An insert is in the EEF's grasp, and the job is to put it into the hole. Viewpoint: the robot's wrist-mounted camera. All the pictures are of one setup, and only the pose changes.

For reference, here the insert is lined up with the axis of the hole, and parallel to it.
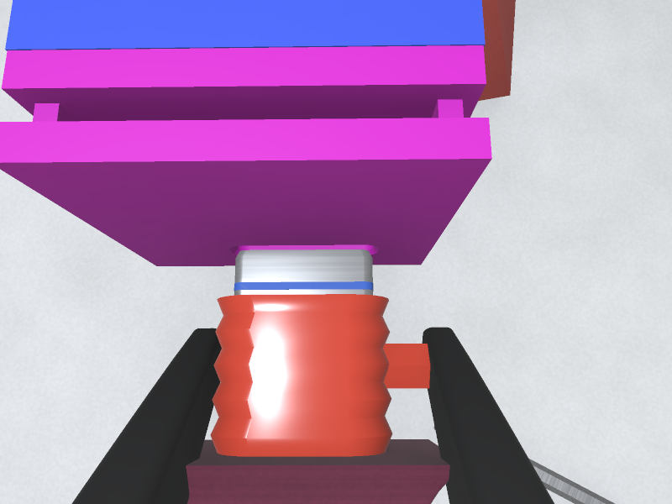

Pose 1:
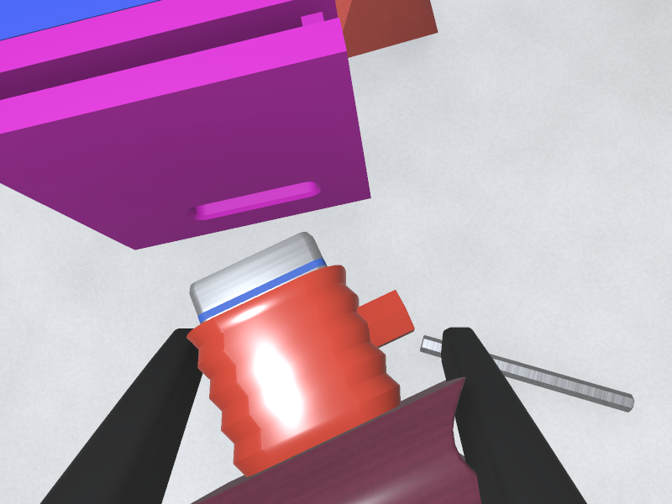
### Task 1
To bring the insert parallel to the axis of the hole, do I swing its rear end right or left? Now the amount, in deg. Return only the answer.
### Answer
13° left
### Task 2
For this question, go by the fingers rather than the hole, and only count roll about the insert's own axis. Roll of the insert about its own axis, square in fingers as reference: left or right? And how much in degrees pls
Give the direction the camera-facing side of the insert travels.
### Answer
6° left
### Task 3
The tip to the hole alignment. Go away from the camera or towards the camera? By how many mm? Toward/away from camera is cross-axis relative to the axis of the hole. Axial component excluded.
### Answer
4.9 mm away
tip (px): (250, 261)
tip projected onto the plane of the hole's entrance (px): (240, 194)
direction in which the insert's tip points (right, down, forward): [-0.41, -0.87, 0.27]

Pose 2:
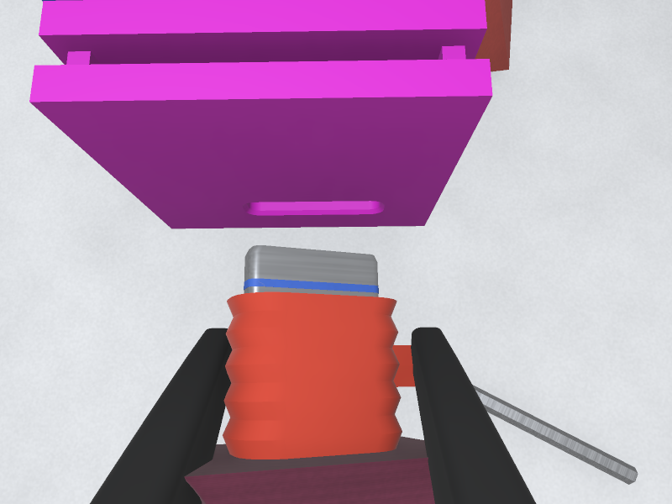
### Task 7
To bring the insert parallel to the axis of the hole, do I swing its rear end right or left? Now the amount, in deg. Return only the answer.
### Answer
0°
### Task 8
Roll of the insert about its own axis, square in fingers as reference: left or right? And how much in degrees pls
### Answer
24° right
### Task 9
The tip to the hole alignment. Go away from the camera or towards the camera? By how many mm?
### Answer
3.1 mm away
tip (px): (313, 253)
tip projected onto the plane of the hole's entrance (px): (313, 203)
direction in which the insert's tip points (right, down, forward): [-0.01, -0.97, 0.23]

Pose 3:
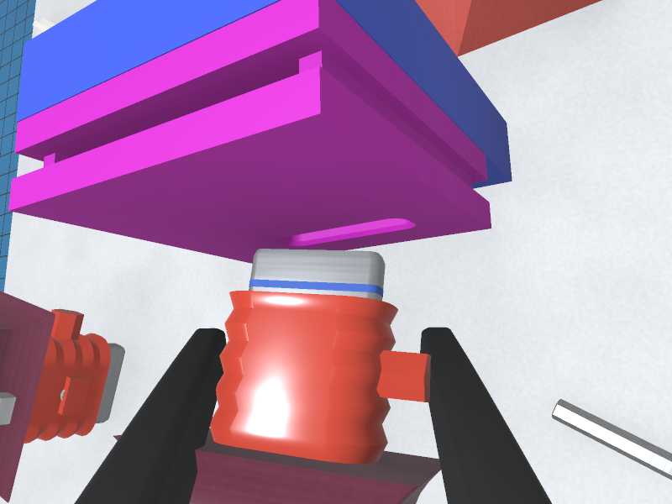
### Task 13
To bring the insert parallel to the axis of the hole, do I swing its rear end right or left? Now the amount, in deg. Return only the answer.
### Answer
7° right
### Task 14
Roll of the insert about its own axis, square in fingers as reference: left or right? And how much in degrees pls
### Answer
18° left
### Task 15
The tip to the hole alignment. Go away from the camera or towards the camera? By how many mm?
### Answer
2.8 mm towards
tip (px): (318, 253)
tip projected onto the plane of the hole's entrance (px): (318, 237)
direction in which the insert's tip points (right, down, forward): [0.11, -0.97, 0.24]

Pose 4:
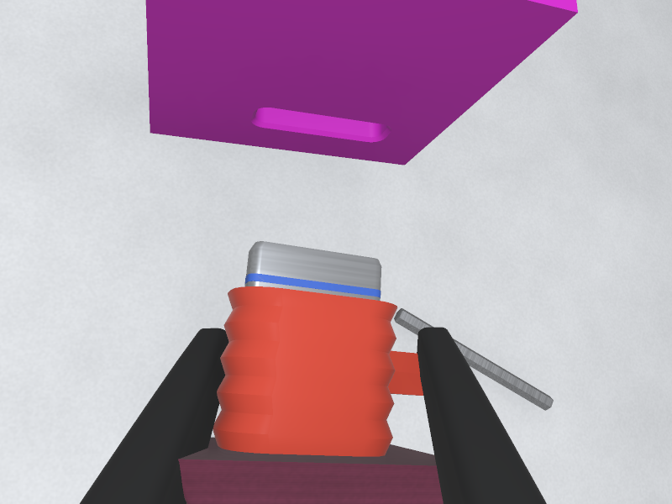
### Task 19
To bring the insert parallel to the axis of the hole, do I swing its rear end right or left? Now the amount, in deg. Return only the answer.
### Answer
4° right
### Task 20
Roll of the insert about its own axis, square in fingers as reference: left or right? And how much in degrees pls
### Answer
20° right
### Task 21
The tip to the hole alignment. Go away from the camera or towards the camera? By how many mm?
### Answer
1.8 mm towards
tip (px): (317, 253)
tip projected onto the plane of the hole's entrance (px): (317, 130)
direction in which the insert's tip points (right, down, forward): [0.06, -0.96, 0.26]

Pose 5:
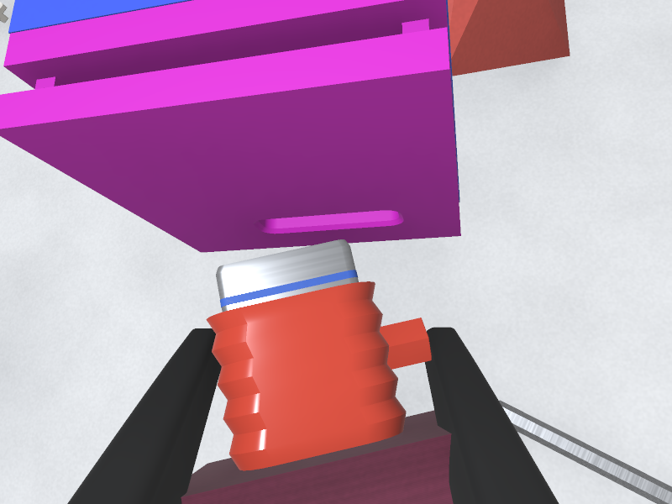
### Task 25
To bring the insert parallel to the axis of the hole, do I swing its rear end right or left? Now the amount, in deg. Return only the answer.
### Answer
13° left
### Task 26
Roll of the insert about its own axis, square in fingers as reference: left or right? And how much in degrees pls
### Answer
0°
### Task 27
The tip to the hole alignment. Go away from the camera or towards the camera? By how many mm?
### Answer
3.7 mm towards
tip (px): (282, 255)
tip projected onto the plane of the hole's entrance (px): (283, 227)
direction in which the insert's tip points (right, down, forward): [-0.22, -0.95, 0.21]
